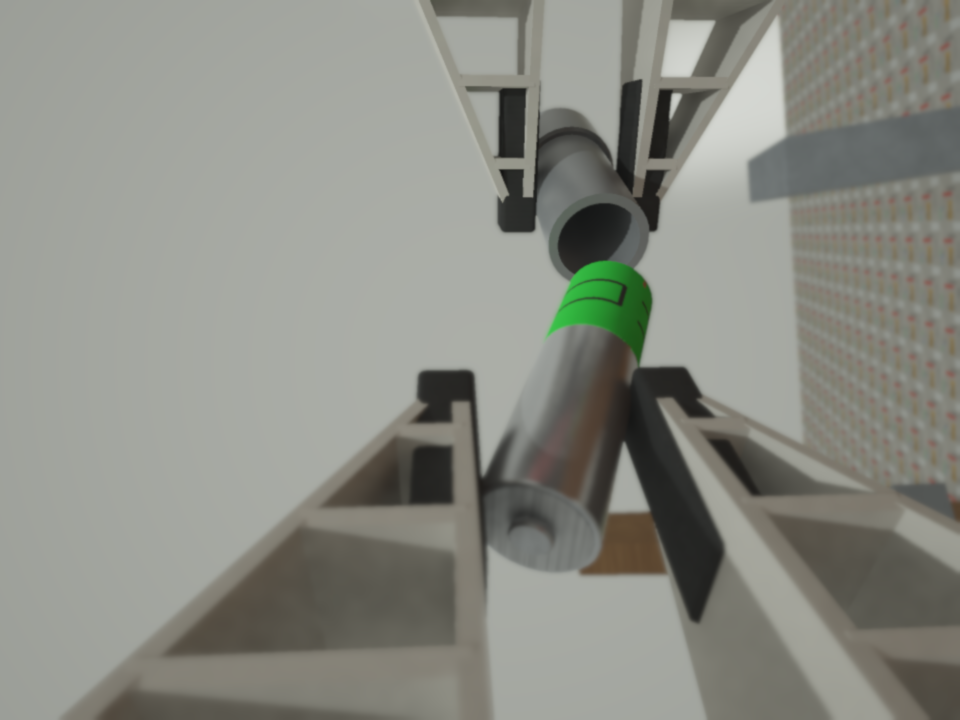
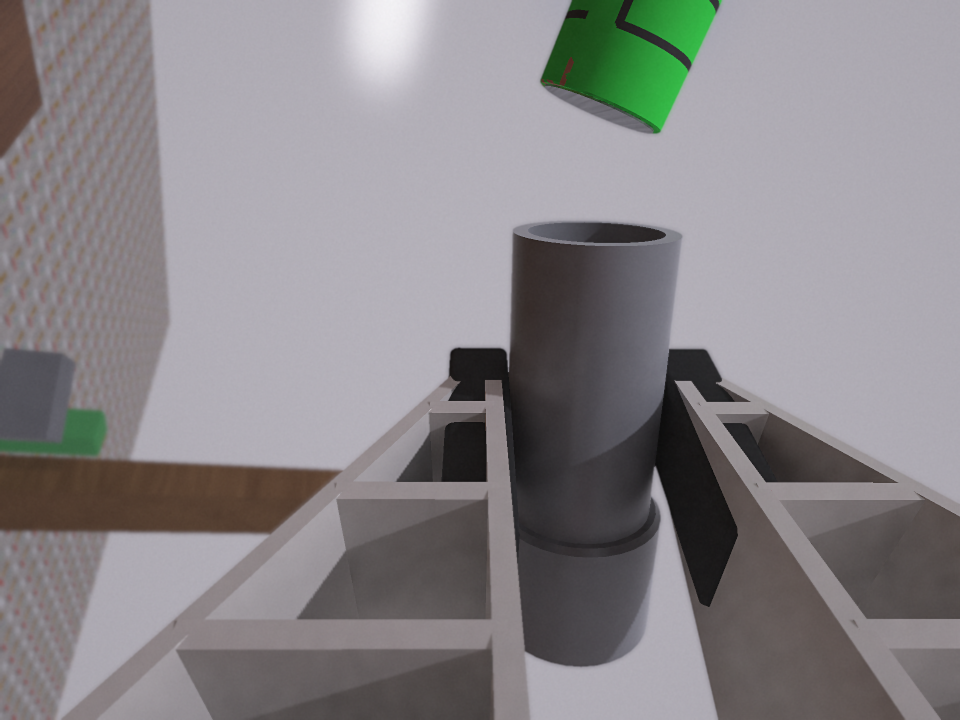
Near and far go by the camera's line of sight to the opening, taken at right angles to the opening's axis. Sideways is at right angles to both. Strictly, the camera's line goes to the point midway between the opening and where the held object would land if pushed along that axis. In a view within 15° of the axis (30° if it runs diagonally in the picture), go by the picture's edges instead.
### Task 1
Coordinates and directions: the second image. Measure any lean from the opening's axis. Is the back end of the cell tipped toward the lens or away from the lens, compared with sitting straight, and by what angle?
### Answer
Away from the lens, 5°

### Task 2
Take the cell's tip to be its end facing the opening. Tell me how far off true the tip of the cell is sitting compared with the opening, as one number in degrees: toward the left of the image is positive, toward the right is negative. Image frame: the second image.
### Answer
21°

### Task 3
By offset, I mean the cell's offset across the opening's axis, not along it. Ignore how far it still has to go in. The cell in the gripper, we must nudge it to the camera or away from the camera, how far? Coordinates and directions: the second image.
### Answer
To the camera, 4.3 mm.

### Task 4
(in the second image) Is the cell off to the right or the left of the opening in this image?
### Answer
The left

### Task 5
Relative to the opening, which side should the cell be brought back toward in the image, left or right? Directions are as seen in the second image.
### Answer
Right
